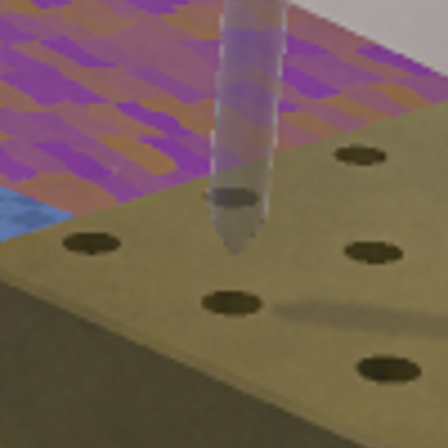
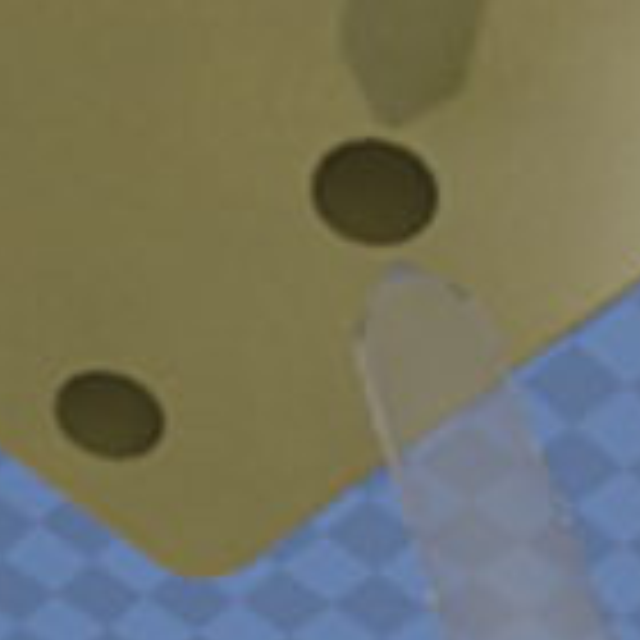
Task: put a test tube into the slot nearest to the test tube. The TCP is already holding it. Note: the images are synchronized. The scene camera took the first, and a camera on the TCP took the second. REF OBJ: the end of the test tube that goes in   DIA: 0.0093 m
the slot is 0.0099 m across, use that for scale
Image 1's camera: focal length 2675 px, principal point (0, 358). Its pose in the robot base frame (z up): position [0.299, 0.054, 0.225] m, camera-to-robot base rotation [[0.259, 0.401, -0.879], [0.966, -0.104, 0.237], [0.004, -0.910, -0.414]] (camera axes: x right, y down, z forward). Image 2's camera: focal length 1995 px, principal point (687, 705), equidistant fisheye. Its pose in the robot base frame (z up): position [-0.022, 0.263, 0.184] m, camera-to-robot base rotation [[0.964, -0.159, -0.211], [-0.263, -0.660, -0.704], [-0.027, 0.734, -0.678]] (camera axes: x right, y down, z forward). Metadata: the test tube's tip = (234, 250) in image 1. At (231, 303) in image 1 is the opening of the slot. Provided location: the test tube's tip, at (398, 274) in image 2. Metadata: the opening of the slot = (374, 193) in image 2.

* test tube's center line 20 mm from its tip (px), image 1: (242, 151)
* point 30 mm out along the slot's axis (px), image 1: (239, 124)
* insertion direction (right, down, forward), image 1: [0.00, 0.91, 0.41]
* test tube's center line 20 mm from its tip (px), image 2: (458, 442)
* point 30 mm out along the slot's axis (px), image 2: (306, 446)
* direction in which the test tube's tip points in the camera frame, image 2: [-0.30, -0.70, 0.65]
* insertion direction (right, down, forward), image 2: [0.03, -0.73, 0.68]
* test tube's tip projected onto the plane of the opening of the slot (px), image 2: (417, 196)
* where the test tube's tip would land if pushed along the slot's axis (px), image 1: (231, 311)
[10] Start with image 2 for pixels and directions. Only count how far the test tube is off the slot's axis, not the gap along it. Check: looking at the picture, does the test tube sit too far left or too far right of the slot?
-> Too far right
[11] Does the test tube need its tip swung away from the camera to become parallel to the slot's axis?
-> no
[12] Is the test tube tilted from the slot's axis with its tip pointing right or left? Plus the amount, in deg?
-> 18.0° left
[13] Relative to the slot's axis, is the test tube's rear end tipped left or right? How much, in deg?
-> 18.0° right
